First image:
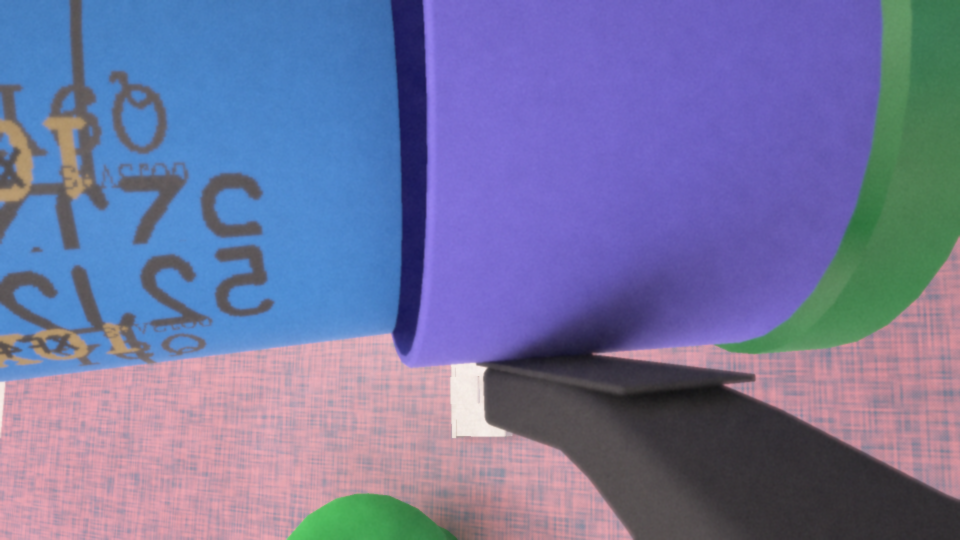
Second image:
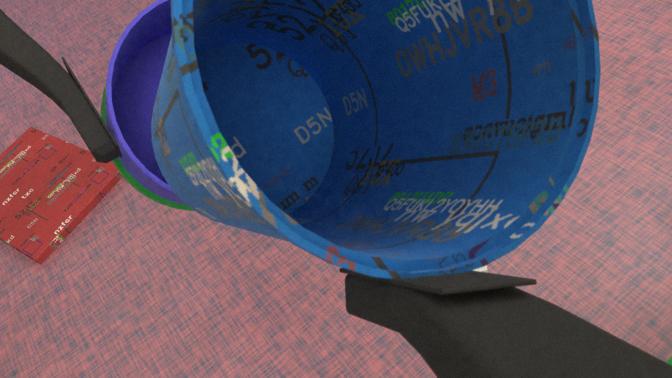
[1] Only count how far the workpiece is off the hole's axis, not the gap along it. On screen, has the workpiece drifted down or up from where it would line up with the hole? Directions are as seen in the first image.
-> Down
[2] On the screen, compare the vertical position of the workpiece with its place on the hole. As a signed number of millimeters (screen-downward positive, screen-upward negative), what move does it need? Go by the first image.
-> -3.5 mm
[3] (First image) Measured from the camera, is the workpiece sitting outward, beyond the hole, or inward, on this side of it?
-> Outward
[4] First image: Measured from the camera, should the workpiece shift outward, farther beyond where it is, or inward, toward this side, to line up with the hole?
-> Inward
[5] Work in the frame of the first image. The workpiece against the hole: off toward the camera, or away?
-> away
